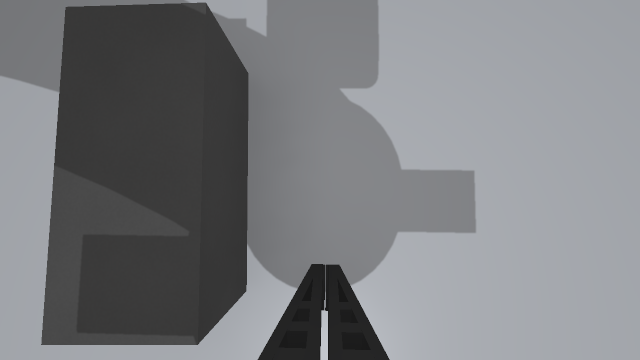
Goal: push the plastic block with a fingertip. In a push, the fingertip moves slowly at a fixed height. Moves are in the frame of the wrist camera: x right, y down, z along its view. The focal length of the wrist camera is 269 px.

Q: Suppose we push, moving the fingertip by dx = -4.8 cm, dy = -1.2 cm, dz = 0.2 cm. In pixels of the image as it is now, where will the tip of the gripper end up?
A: [207, 239]

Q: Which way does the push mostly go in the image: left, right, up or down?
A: left

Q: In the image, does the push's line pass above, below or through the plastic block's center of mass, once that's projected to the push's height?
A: Below it

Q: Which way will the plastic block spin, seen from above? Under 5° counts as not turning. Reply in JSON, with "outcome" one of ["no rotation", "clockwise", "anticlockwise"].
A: {"outcome": "clockwise"}
